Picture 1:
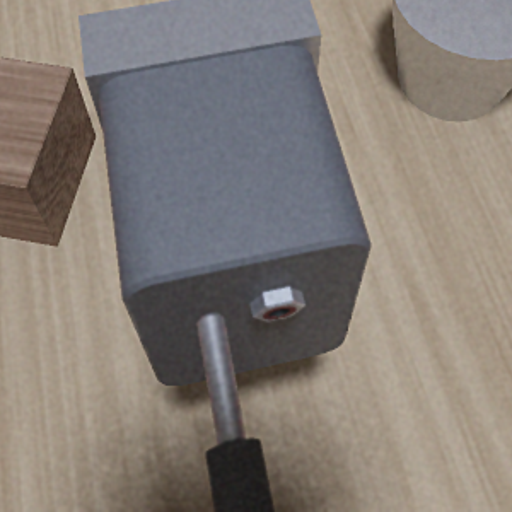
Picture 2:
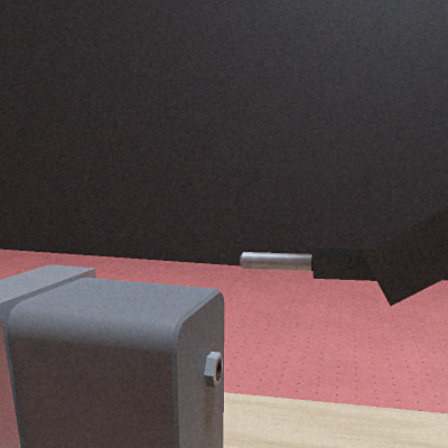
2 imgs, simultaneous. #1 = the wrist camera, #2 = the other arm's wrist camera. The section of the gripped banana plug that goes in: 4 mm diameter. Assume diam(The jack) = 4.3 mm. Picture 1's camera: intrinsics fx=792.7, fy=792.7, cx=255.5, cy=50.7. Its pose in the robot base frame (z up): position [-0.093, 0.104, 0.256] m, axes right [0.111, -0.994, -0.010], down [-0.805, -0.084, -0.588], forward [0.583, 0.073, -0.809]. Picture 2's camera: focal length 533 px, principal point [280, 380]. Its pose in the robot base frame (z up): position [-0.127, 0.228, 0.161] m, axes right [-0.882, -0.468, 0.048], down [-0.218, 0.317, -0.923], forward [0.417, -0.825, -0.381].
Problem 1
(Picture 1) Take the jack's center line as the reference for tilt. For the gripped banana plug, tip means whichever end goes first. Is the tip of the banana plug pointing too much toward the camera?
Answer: No
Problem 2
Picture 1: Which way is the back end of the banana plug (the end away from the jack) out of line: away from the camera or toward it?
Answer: Toward it
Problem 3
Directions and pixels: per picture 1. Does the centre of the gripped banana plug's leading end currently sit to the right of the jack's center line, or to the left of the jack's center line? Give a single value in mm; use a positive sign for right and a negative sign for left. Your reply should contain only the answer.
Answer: -11
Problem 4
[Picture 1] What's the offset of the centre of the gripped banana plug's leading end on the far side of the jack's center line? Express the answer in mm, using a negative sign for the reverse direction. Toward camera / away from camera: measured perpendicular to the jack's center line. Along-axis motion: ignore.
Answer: -35
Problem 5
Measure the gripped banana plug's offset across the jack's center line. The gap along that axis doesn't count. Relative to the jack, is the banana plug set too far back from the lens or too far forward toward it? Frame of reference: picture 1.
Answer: Too far forward toward the lens, 35 mm.
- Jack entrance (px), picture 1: [279, 312]
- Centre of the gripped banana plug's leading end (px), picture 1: [209, 317]
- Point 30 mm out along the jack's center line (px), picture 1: [319, 485]
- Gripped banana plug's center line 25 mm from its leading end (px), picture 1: [243, 505]
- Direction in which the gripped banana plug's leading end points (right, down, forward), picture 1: [-0.21, -0.76, 0.61]
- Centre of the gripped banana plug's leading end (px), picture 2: [241, 260]
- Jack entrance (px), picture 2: [218, 369]
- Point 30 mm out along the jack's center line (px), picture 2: [320, 380]
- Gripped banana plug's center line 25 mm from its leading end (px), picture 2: [343, 263]
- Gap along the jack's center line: 9 mm
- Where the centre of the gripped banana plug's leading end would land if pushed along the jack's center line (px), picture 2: [204, 257]
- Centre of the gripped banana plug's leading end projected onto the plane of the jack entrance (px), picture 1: [199, 258]
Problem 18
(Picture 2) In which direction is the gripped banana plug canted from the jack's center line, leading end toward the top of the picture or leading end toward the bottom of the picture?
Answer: Down
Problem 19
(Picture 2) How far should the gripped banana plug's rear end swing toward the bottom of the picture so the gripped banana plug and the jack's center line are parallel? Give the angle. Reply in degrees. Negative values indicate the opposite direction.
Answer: 2.4
